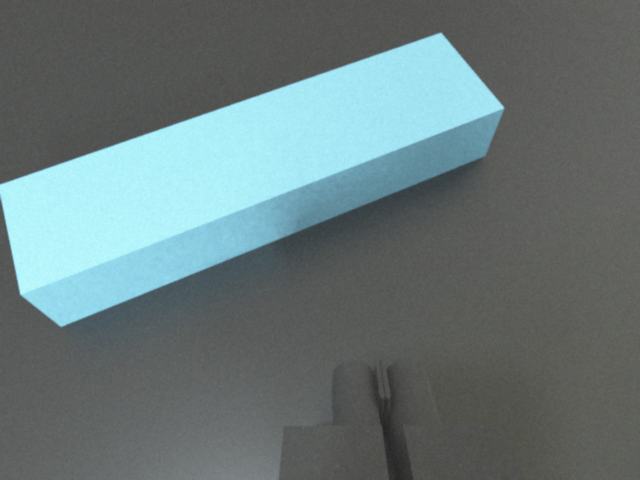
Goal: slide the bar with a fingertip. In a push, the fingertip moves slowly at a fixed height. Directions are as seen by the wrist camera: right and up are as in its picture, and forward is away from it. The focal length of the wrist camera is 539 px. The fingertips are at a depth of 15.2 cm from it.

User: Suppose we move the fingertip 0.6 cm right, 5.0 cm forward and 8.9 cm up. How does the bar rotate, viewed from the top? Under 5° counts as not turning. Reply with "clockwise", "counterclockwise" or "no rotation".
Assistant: counterclockwise

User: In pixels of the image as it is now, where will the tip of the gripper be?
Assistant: (380, 111)

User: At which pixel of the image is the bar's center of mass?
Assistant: (264, 169)

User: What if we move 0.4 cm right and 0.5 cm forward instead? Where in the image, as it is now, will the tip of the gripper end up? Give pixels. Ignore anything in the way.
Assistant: (389, 381)
